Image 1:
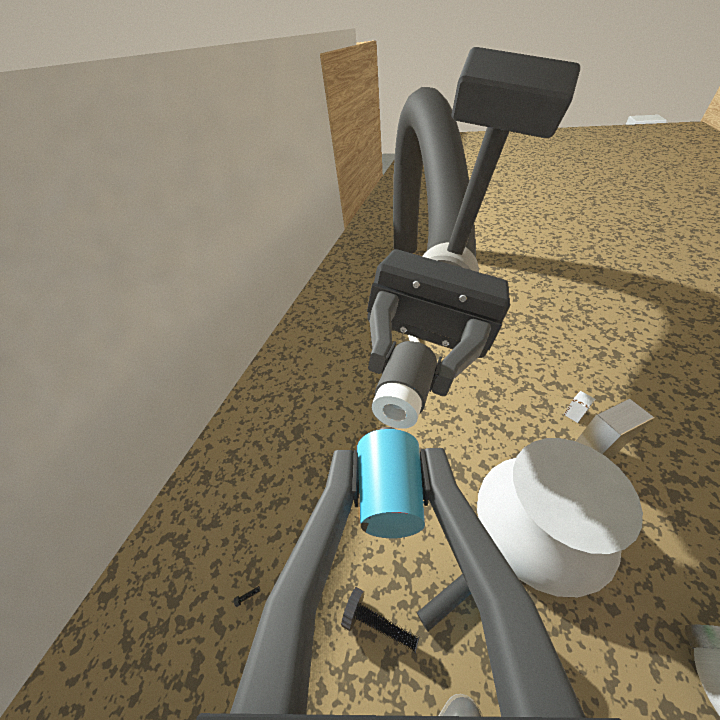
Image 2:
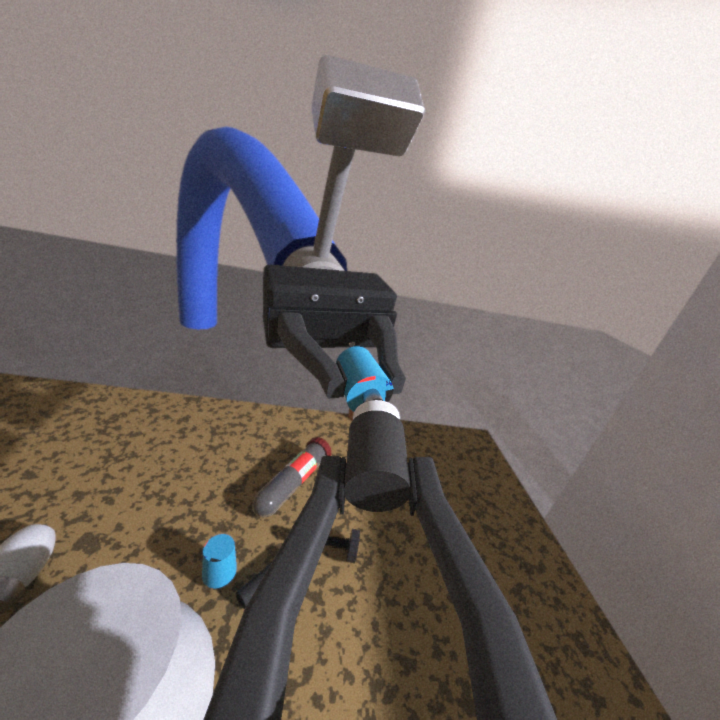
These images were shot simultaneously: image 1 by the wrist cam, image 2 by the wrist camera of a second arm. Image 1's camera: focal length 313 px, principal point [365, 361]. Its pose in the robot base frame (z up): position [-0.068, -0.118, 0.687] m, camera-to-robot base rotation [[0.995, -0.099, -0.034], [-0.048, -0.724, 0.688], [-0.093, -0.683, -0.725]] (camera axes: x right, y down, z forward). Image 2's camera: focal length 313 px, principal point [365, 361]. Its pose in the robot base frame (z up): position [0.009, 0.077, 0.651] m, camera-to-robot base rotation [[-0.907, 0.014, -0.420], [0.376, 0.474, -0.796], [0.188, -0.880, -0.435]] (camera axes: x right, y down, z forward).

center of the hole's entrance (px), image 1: [394, 412]
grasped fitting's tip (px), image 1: [387, 433]
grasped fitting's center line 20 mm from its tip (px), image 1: [389, 473]
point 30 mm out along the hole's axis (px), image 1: [374, 466]
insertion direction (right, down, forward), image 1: [0.34, -0.63, 0.70]
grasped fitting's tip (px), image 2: [375, 405]
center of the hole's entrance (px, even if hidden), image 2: [376, 418]
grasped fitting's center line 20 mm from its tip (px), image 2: [363, 382]
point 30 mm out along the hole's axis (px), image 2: [375, 382]
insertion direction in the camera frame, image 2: [-0.02, 0.54, -0.84]
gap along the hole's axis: 11.3 mm
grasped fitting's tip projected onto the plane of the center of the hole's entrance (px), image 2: [375, 420]
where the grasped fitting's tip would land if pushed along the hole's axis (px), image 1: [394, 414]

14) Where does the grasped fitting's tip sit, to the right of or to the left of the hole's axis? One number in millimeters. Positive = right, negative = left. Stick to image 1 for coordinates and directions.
0.4

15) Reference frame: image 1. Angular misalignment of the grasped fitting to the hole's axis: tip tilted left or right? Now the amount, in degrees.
left, 19 degrees

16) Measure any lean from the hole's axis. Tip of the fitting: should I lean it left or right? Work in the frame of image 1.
Right.

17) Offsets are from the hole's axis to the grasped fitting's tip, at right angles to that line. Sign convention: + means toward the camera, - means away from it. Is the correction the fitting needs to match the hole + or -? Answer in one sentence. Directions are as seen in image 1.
The correction is +.

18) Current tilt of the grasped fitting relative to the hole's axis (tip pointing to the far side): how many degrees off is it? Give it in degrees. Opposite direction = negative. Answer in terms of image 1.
4

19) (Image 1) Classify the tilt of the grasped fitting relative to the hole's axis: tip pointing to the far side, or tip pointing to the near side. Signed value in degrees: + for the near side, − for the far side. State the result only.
-4

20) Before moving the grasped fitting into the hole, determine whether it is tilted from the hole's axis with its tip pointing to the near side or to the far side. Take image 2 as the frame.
far side

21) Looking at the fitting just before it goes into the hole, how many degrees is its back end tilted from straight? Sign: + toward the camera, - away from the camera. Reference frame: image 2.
+4°
